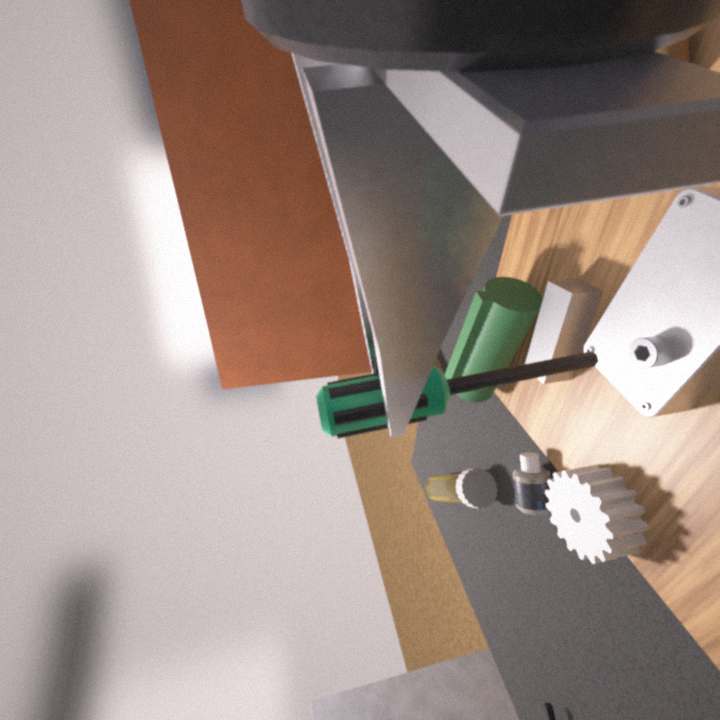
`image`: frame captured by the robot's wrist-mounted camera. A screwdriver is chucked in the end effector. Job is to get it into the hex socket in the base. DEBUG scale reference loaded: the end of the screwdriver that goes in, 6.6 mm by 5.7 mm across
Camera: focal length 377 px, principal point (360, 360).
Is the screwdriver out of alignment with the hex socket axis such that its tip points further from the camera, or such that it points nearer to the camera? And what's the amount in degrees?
6° nearer
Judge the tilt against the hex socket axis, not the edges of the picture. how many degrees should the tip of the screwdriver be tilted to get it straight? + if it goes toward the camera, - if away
-6°
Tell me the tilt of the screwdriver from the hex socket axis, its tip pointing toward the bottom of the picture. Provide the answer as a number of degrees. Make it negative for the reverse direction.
-4
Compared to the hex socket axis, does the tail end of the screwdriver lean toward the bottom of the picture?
Yes
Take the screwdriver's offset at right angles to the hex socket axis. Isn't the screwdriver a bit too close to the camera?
Yes
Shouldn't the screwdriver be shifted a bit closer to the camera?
No
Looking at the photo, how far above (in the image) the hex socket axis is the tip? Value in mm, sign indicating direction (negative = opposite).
0.4
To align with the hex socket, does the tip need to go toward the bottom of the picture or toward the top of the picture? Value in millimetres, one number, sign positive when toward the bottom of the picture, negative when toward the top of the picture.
0.4
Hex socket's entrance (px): (641, 353)
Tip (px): (593, 358)
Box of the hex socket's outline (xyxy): [634, 345, 649, 360]
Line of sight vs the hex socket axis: 41°
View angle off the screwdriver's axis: 53°
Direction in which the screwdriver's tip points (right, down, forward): [0.98, -0.18, 0.11]
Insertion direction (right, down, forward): [0.97, -0.11, 0.21]
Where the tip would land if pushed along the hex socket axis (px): (655, 350)
